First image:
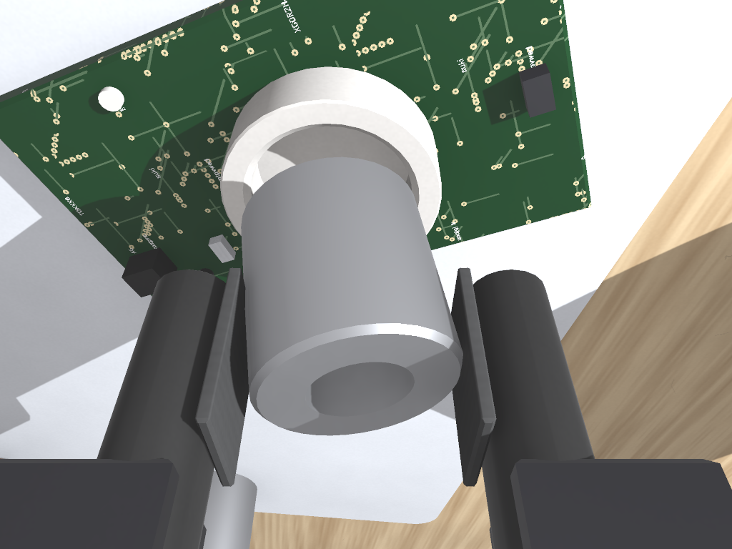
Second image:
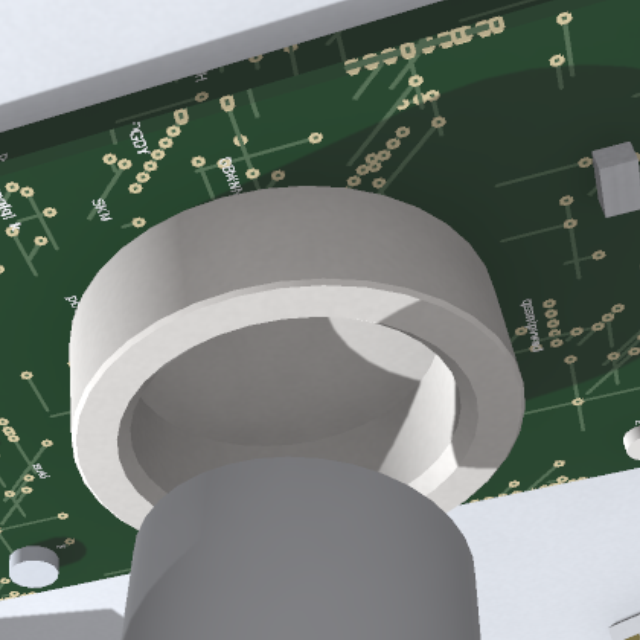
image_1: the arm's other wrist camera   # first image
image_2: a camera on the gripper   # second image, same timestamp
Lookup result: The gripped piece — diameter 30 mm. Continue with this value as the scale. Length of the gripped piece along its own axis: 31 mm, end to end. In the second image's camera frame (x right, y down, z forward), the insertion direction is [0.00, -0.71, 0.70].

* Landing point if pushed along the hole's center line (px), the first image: (333, 183)
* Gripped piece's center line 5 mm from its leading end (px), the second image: (298, 619)
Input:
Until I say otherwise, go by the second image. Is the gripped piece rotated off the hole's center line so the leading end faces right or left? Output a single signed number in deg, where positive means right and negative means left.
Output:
8
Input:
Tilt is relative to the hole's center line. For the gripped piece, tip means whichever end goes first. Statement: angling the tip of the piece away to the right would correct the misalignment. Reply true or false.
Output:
false
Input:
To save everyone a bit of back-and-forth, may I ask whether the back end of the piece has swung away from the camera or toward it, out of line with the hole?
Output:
Toward
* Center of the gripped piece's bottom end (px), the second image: (300, 573)
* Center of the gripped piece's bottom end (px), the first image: (330, 226)
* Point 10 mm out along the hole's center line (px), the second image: (310, 528)
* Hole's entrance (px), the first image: (331, 200)
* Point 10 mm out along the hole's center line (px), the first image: (329, 236)
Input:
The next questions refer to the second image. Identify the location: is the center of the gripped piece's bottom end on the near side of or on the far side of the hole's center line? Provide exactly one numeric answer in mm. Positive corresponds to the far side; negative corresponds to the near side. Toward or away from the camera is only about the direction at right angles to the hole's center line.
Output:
3.9
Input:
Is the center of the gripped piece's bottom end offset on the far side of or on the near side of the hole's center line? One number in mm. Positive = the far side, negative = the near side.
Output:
3.9
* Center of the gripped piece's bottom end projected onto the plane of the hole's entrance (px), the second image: (284, 465)
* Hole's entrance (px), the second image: (295, 438)
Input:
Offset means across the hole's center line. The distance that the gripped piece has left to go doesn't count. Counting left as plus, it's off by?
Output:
1.5 mm
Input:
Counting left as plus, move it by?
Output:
-1.5 mm
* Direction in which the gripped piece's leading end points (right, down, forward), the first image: [-0.17, -0.77, 0.61]
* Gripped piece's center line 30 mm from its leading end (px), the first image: (358, 382)
